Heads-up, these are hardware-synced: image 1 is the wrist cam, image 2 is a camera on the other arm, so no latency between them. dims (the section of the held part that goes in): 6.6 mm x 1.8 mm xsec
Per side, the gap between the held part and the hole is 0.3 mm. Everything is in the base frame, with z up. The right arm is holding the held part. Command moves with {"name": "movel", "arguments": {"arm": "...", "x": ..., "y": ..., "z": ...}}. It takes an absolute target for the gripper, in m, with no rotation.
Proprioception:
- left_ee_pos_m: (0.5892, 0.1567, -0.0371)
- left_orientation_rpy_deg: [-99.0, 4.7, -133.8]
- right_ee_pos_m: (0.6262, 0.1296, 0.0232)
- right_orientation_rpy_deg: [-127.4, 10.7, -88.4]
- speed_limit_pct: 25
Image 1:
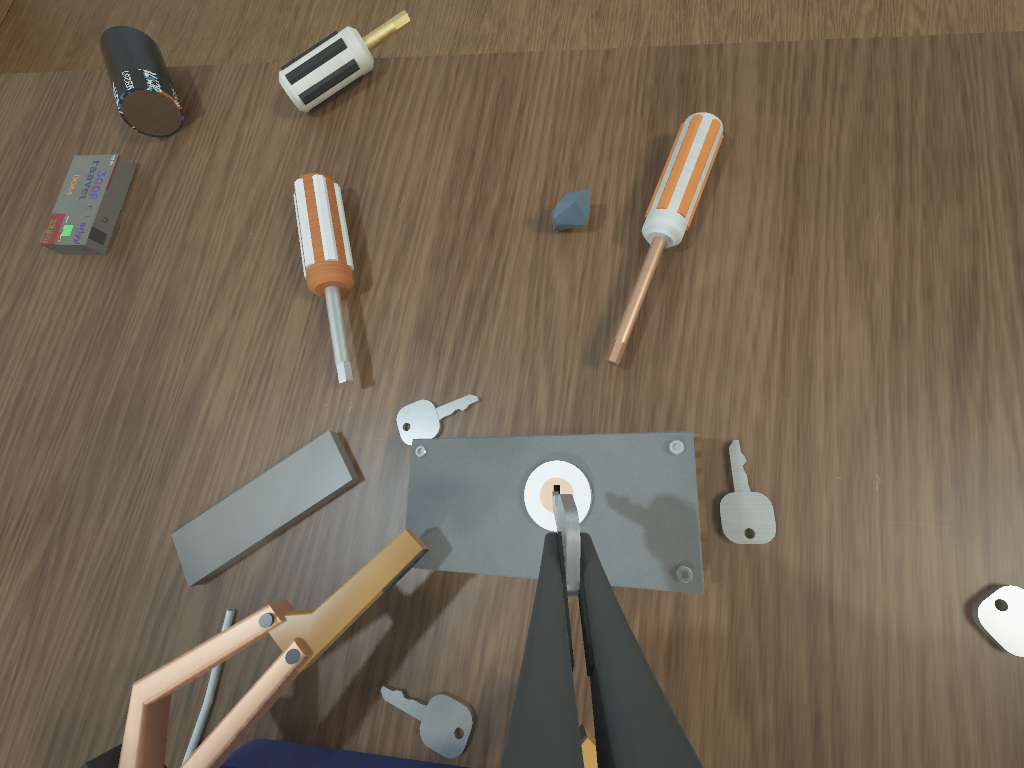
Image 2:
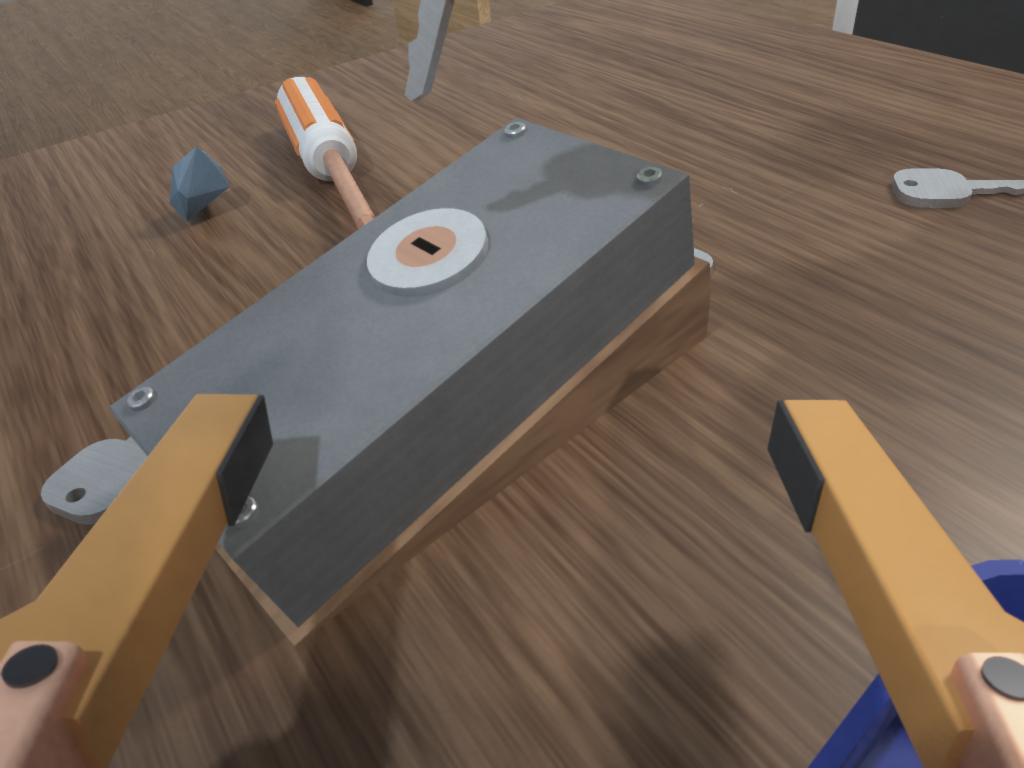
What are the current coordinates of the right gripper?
(0.6262, 0.1296, 0.0232)
